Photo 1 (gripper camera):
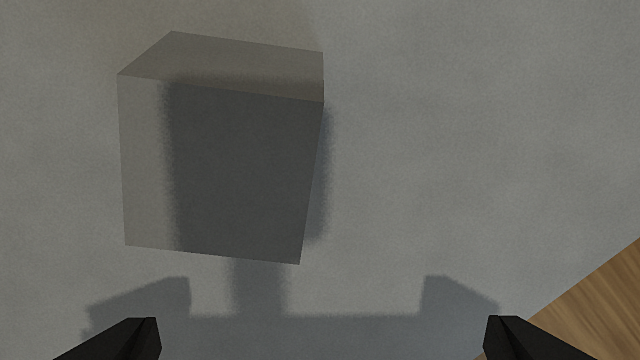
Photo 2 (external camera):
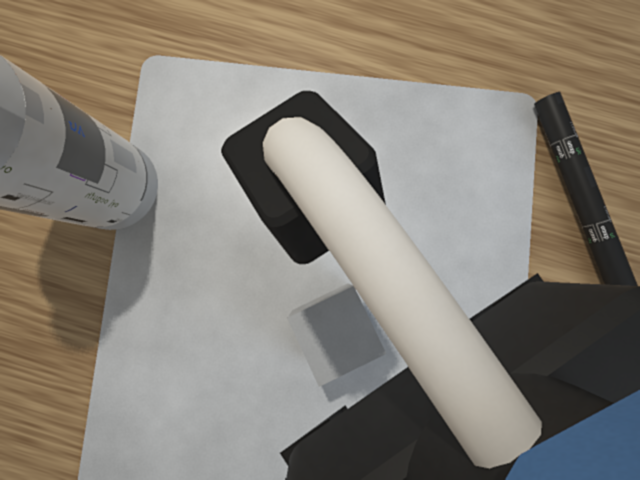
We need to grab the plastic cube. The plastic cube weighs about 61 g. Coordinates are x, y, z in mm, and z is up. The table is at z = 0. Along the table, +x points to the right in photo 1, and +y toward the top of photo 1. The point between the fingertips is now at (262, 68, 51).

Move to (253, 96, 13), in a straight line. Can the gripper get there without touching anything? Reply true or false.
false

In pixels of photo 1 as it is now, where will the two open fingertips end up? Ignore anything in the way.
(150, 154) and (427, 152)

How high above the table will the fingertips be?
13 mm

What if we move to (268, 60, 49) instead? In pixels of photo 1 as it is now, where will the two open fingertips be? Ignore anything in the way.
(190, 352) and (500, 350)
